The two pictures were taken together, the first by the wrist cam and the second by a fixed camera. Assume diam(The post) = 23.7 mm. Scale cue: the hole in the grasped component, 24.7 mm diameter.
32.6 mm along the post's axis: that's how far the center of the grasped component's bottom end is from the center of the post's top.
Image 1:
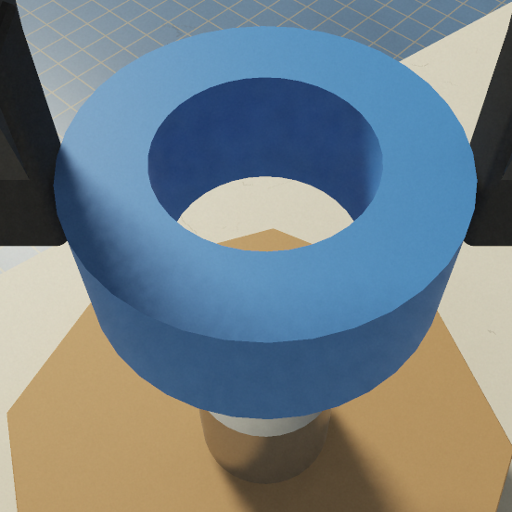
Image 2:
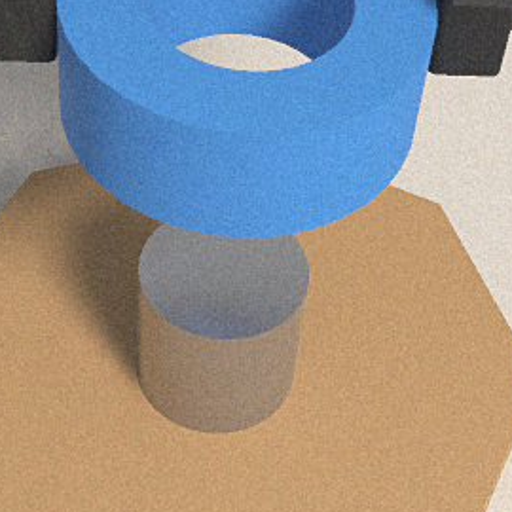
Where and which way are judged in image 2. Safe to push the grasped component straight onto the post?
Yes. It's lined up and straight, so push it straight on.
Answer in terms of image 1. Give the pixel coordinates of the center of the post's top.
(265, 365)
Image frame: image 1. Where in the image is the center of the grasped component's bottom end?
(265, 250)
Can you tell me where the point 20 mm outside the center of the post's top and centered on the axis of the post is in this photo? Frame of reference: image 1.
(265, 301)
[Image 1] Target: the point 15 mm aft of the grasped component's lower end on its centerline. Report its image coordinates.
(265, 170)
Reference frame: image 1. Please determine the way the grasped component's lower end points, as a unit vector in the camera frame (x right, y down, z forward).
[0.00, 0.61, 0.79]
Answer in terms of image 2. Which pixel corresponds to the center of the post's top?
(224, 269)
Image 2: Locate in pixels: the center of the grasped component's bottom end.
(239, 102)
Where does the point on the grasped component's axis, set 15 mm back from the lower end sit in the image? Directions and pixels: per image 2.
(247, 11)
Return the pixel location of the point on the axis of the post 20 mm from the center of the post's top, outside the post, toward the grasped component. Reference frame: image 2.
(233, 173)
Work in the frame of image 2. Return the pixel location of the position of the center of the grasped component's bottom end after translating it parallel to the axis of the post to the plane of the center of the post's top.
(224, 267)
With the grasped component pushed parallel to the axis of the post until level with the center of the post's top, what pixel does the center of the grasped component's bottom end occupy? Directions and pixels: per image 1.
(265, 367)
